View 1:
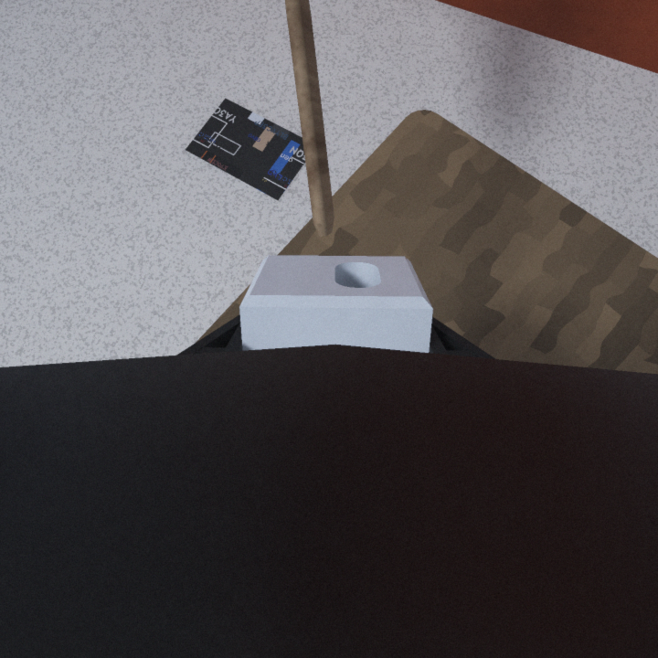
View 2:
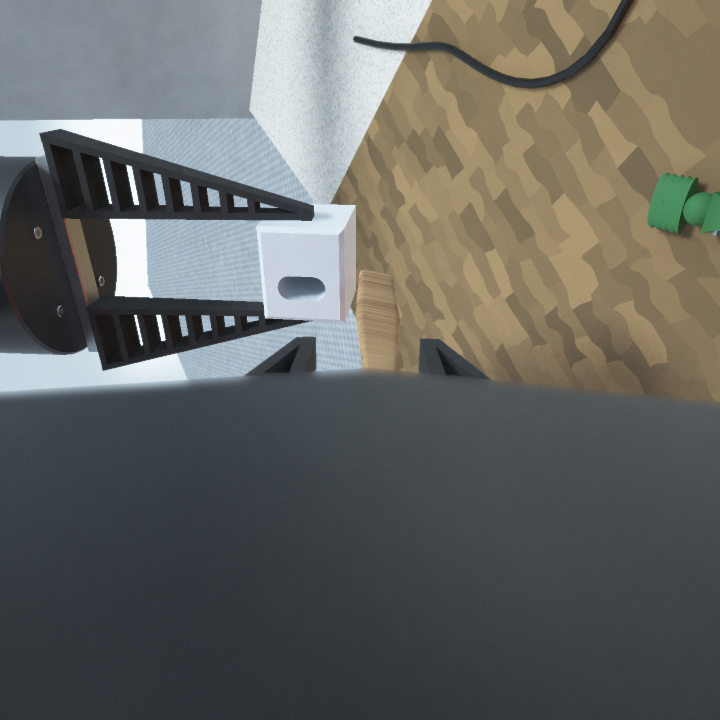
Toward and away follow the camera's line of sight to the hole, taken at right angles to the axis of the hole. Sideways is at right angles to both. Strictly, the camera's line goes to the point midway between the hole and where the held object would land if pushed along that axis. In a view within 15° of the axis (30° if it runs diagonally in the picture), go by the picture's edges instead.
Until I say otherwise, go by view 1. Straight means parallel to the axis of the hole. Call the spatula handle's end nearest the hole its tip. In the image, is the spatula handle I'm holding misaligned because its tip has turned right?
Yes

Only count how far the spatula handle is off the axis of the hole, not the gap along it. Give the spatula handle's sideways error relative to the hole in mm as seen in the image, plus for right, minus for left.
-8.4 mm

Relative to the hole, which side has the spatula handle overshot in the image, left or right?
Left

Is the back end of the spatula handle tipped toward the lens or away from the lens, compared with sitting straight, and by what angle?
Away from the lens, 5°

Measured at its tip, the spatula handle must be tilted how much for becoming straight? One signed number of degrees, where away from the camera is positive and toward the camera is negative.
+5°

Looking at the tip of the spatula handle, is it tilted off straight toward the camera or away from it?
Toward

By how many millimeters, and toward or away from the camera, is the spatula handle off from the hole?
30.7 mm away from the camera.
